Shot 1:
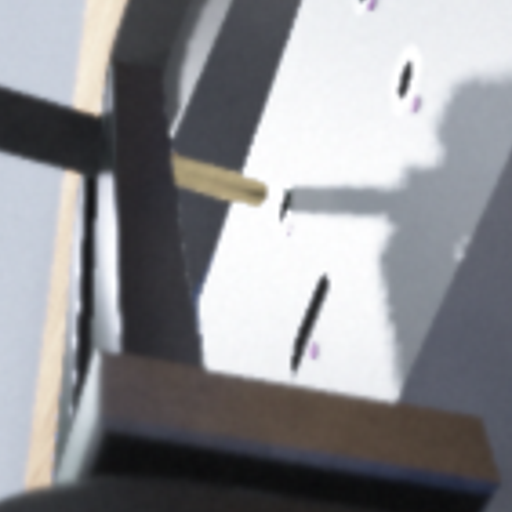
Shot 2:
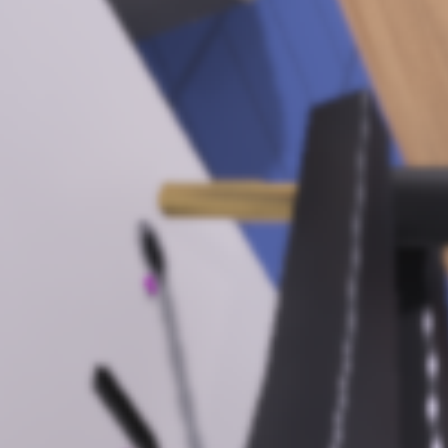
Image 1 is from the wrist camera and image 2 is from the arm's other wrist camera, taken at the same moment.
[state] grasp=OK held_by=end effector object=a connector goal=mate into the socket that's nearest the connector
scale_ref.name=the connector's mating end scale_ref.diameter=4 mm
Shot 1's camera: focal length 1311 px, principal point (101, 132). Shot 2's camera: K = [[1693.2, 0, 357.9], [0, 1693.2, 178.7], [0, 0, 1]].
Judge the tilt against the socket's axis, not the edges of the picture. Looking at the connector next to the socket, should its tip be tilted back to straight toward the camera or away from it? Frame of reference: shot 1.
Its tip should be tilted back toward the camera.
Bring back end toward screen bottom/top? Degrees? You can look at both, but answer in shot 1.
Toward screen bottom, 4°
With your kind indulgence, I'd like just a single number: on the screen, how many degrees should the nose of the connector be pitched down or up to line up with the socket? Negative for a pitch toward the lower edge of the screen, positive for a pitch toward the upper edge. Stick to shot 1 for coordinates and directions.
+4°
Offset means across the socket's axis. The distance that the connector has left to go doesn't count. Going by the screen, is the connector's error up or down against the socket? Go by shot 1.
The error is up on the screen.
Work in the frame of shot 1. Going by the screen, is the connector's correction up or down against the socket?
The correction is down on the screen.
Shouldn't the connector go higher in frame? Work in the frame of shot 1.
No
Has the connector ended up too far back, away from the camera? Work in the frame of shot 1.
Yes
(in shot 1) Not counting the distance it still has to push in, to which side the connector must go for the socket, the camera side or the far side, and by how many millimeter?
To the camera side, 5.8 mm.
